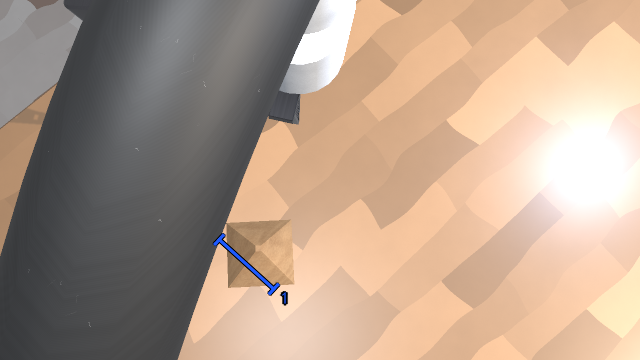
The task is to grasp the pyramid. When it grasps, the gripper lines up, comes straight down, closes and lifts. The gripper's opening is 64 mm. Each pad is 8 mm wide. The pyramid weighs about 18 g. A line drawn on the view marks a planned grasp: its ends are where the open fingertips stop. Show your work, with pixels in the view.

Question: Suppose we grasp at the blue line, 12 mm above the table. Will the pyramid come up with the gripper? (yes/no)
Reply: Open fingertips: [219, 239] and [273, 289]
Way in: clear.
The fingers overlap it by 8 mm from their tips.
They meet a corner or a slope.
That's too steep for friction to hold.
Answer: no
